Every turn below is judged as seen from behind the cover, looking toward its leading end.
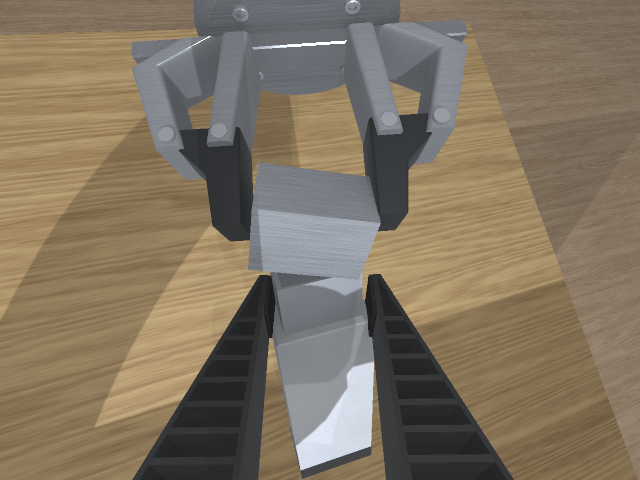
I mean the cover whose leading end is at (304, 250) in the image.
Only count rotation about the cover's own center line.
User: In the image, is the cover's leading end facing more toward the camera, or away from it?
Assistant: Away
